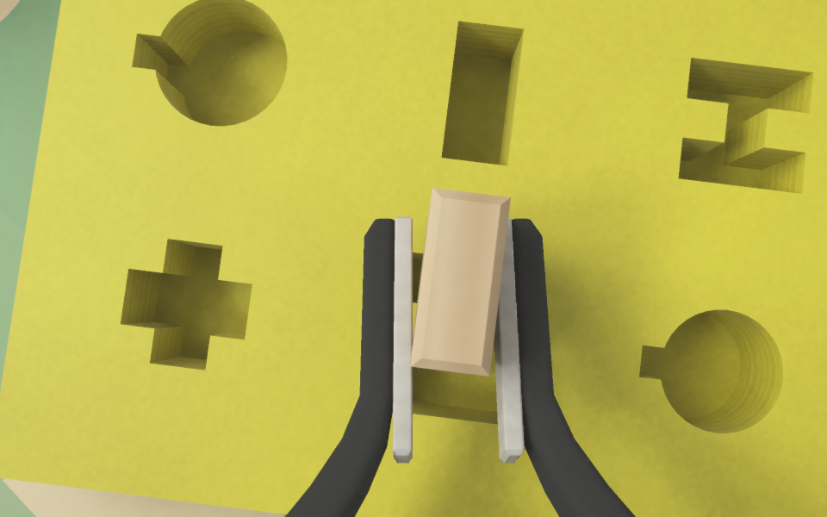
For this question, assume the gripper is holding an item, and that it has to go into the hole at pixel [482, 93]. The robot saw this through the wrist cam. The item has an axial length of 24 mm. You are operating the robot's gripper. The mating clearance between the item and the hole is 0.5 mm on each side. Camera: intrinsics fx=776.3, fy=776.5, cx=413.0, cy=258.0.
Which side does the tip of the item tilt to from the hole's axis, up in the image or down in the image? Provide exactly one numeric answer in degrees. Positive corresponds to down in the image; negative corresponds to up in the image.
0
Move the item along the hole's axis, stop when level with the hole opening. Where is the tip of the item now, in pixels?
(448, 287)
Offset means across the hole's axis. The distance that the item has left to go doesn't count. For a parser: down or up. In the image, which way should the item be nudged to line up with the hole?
up
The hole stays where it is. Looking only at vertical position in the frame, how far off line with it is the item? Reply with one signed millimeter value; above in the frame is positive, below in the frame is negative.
-23 mm
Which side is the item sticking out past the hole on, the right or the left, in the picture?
left
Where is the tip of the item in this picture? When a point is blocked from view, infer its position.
(448, 287)
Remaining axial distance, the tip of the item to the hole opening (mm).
0 mm
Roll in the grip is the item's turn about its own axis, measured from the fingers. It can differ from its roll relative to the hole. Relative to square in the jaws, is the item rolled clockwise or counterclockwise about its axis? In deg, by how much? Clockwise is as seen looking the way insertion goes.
clockwise, 7°
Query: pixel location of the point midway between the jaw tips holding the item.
(452, 226)
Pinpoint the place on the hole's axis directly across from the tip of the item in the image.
(483, 92)
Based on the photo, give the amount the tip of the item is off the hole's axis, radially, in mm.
23 mm
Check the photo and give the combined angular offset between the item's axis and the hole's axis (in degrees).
0°
